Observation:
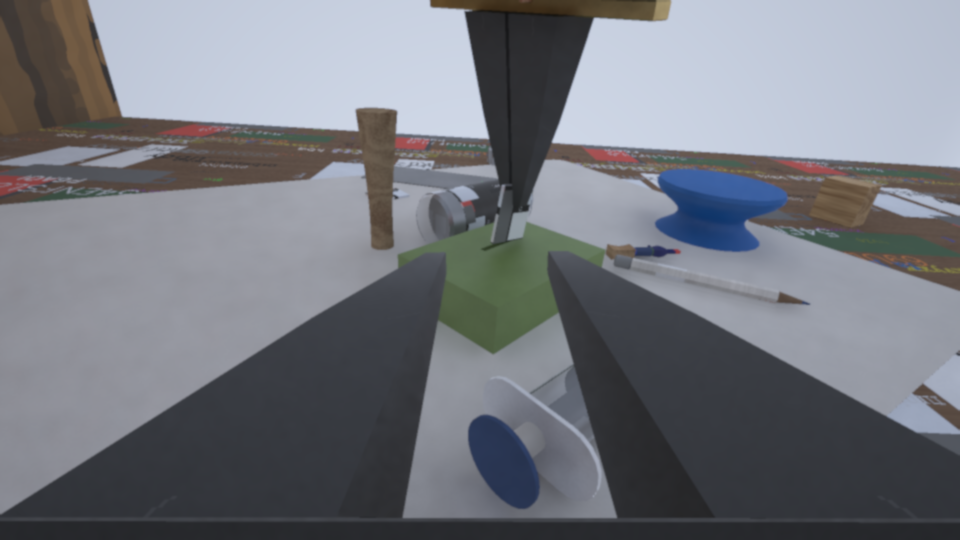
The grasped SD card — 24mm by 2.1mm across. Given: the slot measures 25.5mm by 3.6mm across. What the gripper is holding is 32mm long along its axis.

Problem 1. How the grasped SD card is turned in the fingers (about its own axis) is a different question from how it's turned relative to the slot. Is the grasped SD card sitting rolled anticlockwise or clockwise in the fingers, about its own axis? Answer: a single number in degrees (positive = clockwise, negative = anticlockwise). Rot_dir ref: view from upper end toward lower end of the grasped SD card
0.0
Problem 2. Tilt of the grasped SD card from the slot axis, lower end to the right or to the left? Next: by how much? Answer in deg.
6.4 degrees left
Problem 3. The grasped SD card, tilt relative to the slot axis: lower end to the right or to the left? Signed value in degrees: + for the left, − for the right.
+6.4
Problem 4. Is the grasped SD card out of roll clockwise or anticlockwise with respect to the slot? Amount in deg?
3.7 degrees clockwise
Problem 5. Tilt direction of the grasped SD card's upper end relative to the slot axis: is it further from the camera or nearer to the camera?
Further
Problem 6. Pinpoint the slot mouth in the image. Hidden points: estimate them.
(498, 244)
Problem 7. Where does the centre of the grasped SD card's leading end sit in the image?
(506, 240)
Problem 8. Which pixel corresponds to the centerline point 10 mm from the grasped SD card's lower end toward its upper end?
(510, 223)
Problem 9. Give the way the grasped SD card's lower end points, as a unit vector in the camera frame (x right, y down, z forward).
[-0.17, 0.90, 0.41]
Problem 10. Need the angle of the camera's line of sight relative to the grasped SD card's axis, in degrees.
70.1
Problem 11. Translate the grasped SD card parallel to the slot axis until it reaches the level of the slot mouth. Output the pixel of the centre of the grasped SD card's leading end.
(506, 244)
